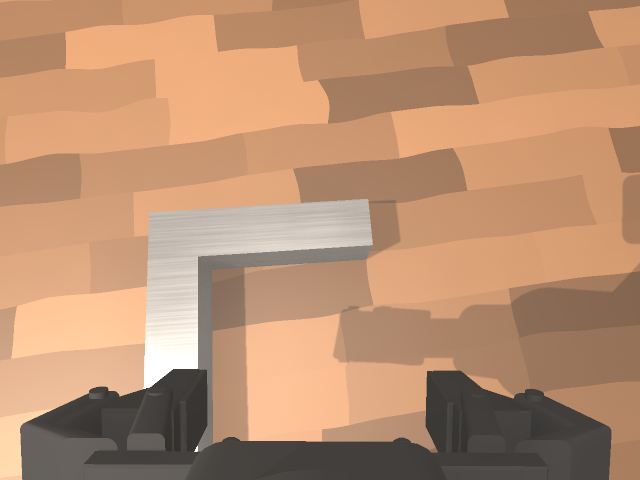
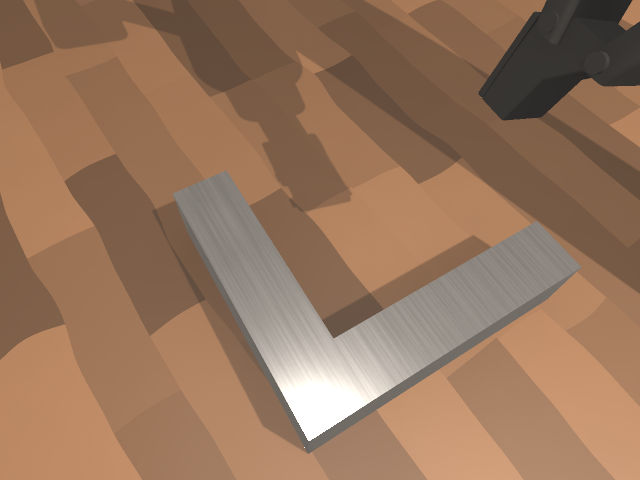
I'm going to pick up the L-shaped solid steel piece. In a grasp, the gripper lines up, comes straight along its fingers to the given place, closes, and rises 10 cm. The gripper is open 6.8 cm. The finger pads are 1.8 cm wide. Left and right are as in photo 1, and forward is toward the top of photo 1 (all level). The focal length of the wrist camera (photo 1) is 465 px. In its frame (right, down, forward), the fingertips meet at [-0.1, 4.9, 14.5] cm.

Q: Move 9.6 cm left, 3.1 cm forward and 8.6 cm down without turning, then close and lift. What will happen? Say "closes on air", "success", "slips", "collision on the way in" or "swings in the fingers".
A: collision on the way in

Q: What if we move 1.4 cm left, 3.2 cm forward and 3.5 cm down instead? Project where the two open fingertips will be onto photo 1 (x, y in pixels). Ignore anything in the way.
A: [196, 308] and [365, 309]

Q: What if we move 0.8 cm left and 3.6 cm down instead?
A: [208, 391] and [385, 392]

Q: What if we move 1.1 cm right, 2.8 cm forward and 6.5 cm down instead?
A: [267, 324] and [414, 325]

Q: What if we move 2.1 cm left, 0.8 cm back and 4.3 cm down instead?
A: [176, 413] and [348, 413]

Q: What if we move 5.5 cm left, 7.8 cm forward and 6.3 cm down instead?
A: [134, 221] and [274, 222]
